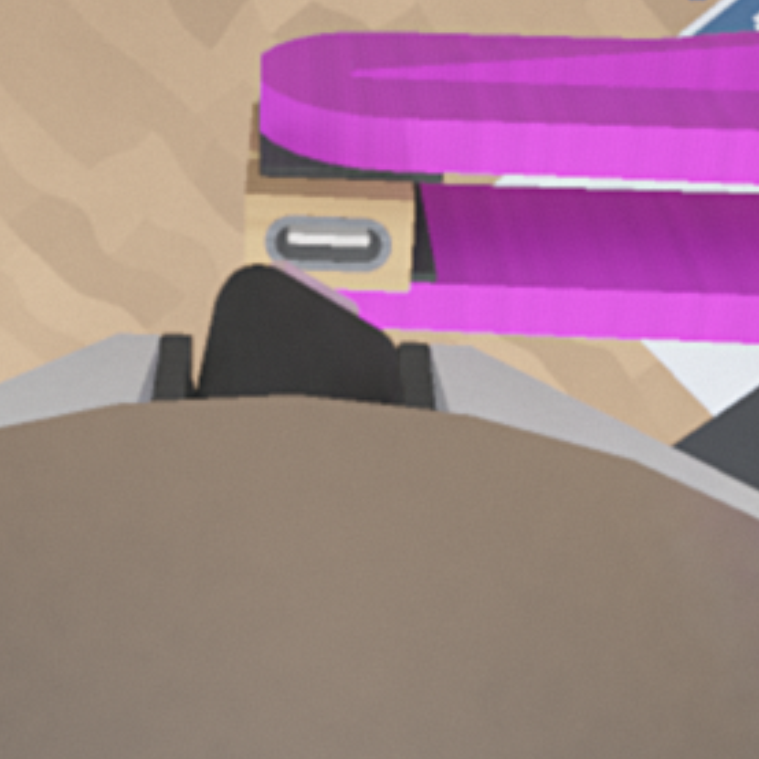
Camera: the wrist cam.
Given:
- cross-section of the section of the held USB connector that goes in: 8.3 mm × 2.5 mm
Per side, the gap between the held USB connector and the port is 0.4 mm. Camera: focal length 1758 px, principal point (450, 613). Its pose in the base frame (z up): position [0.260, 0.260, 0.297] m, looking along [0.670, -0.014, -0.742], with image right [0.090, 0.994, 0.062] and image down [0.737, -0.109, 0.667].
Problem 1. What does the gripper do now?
Swing the held USB connector's back end 3 degrees right, pivoting on its leading end. Turn it 30 degrees counterclockwise, as seen from its back end. Shift the held USB connector 1 mm right. Then guide it straight in.
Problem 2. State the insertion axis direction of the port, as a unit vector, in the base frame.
[0.12, -0.01, -0.99]
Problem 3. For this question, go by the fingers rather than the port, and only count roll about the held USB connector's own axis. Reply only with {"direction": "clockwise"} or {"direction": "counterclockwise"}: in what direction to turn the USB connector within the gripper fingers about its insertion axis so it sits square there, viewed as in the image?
{"direction": "counterclockwise"}
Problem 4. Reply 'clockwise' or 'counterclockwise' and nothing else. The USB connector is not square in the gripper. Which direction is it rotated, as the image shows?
clockwise
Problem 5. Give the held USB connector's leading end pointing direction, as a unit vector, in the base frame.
[0.12, 0.04, -0.99]
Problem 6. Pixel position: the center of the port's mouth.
(328, 244)
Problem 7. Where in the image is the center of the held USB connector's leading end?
(312, 292)
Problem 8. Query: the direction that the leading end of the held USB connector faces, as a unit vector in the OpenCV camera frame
[-0.01, -0.58, 0.82]
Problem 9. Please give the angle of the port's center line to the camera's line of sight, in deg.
23 degrees
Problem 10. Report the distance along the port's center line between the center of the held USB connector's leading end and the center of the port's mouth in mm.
9 mm
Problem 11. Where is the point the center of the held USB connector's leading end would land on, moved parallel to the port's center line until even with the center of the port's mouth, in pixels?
(312, 244)
